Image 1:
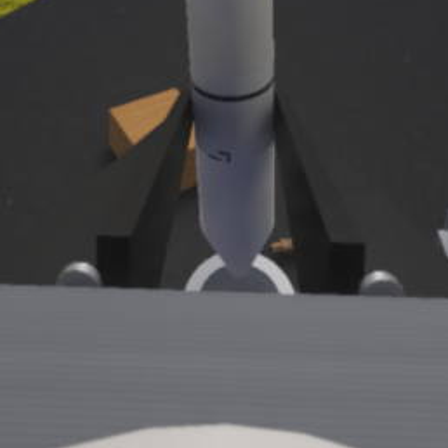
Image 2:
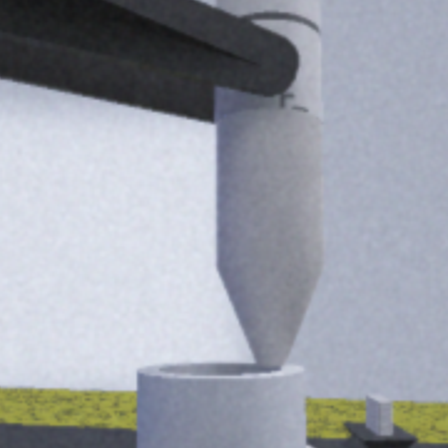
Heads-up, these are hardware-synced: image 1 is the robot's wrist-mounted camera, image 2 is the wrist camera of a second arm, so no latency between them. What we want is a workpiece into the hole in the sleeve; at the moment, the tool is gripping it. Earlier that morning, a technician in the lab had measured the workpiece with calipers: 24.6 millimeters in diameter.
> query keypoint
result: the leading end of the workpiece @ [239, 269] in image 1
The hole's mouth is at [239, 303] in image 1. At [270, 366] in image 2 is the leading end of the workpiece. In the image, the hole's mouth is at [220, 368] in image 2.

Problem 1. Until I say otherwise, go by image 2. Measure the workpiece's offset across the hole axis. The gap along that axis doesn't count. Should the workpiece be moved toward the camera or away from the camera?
toward the camera
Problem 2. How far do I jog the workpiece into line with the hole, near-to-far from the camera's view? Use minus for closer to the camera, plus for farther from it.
-2 mm
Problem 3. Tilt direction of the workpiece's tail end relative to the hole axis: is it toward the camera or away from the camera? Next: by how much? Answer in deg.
away, 3°
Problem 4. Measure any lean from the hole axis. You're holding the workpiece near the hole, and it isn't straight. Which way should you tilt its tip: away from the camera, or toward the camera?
away
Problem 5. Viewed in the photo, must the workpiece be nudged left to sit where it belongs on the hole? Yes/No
Yes
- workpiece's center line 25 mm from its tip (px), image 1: [237, 210]
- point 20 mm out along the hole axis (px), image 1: [241, 256]
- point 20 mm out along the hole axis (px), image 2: [219, 278]
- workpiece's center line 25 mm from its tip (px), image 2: [269, 255]
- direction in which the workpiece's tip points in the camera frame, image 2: [0.00, 0.99, -0.11]
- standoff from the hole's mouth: 0.0 cm
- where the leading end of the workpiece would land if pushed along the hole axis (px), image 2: [270, 367]
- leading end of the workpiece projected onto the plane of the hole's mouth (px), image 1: [239, 269]
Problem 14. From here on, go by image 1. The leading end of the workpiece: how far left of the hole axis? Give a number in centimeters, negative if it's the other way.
+0.1
